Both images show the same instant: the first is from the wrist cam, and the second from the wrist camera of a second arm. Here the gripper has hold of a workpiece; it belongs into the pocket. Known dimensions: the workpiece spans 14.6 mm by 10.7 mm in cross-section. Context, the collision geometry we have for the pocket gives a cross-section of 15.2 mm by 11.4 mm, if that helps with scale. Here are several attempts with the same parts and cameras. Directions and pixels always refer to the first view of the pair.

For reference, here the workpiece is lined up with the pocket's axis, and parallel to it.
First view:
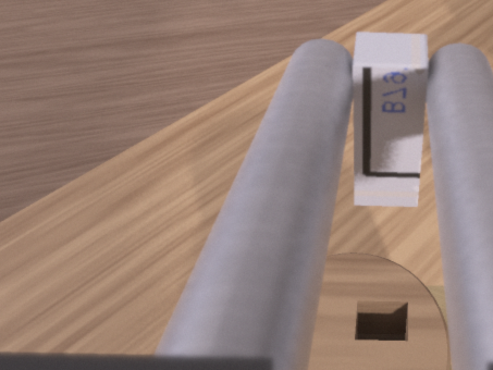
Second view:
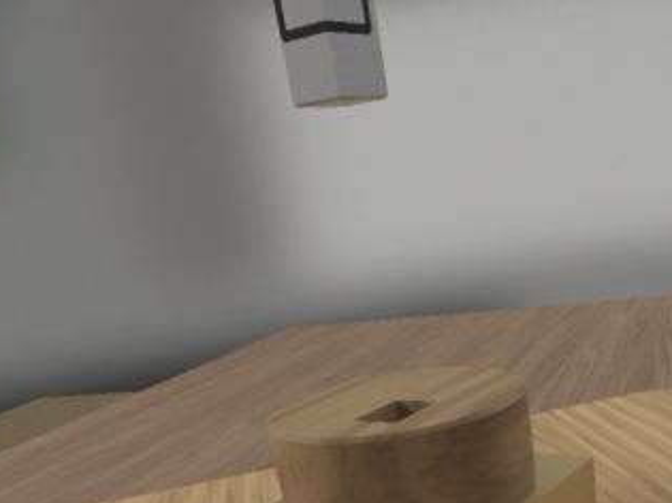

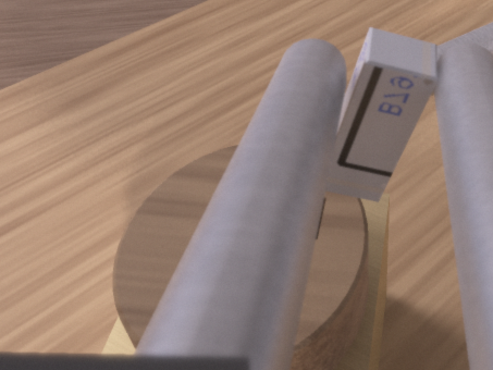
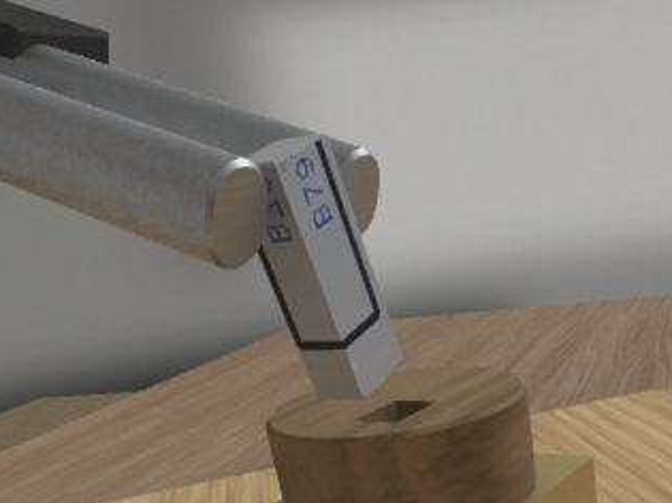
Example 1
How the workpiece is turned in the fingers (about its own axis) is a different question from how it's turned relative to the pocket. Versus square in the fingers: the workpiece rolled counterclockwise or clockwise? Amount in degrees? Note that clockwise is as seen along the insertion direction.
clockwise, 2°
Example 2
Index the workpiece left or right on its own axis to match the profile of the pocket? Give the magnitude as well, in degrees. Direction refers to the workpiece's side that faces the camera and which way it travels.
left, 3°
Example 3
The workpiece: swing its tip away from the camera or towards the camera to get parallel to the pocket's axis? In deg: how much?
towards, 3°
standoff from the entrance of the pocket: 10.4 mm

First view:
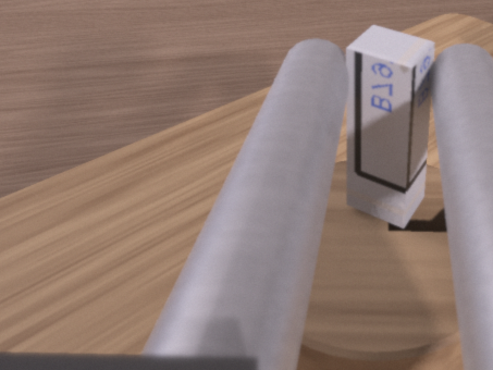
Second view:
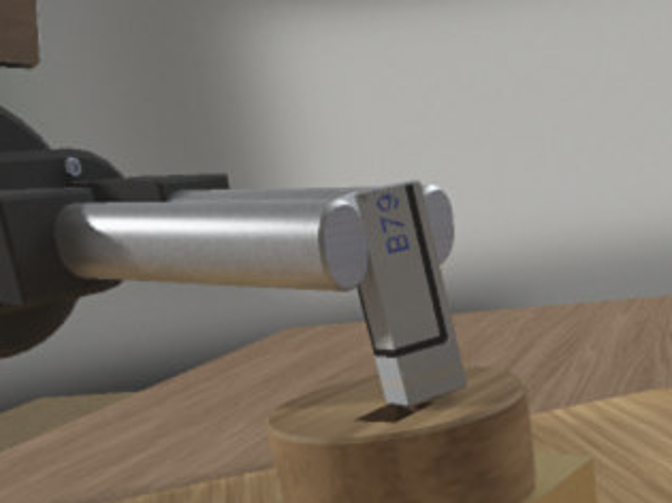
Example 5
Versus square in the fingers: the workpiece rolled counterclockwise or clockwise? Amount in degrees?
clockwise, 26°
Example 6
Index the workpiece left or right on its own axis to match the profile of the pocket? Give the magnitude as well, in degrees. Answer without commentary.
right, 26°
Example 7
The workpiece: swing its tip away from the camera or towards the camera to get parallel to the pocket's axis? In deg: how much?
towards, 6°
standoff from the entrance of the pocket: 0.9 mm

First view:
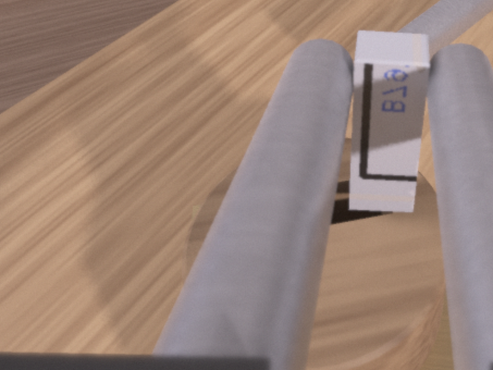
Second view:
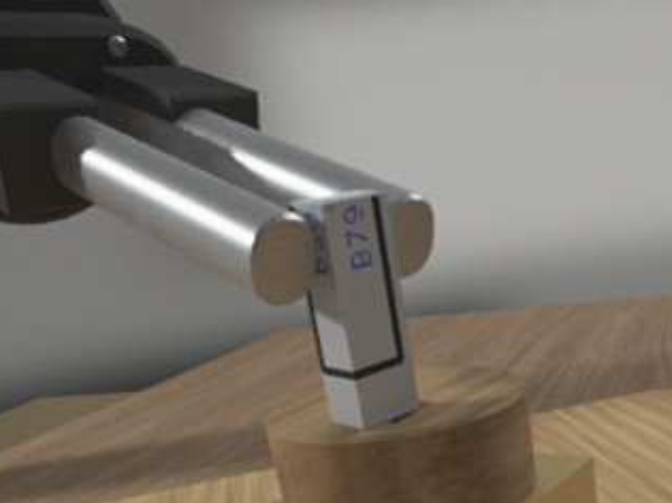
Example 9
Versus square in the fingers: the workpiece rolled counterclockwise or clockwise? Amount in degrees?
0°
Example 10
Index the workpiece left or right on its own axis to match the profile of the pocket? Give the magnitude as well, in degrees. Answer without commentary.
right, 14°
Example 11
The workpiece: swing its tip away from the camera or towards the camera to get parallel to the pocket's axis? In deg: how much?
away, 3°
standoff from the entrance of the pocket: 0.6 mm

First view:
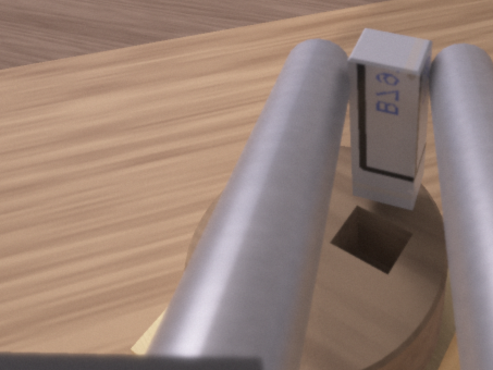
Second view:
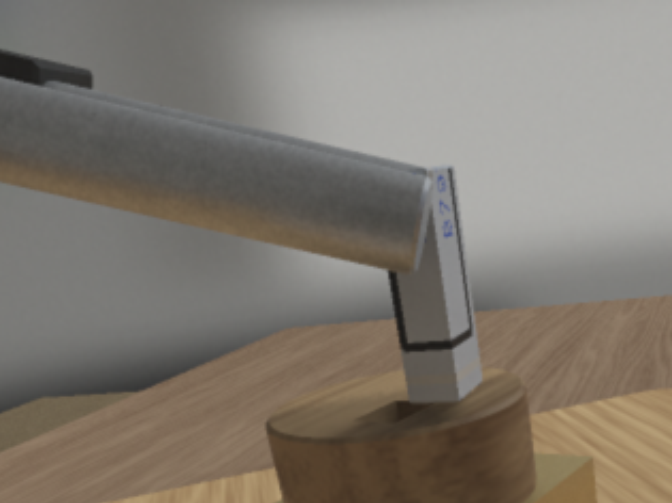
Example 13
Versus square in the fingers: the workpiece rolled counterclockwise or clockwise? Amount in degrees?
clockwise, 15°
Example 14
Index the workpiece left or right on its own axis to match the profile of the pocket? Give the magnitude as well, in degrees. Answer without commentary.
left, 14°
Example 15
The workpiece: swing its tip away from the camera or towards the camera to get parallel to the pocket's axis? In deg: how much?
0°
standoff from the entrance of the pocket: 3.3 mm

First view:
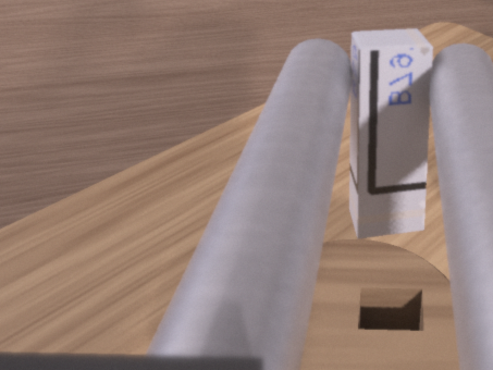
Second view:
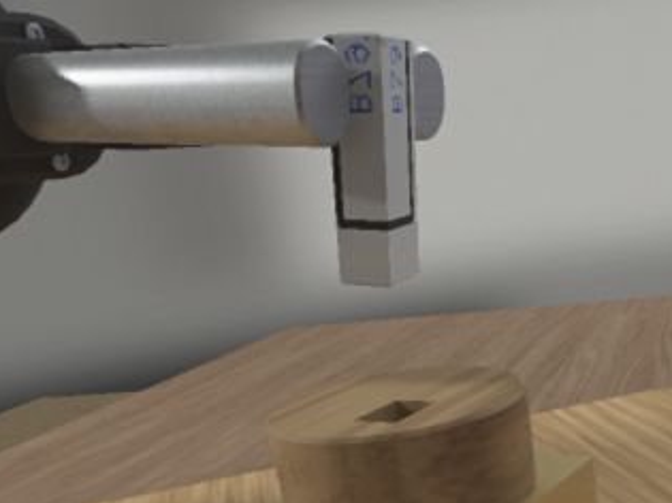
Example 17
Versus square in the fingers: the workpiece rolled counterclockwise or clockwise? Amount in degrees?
counterclockwise, 14°
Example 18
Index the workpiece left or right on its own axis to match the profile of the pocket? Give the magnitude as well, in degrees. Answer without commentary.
left, 14°
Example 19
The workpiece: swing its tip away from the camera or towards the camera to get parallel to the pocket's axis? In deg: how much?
away, 9°
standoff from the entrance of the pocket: 26.8 mm
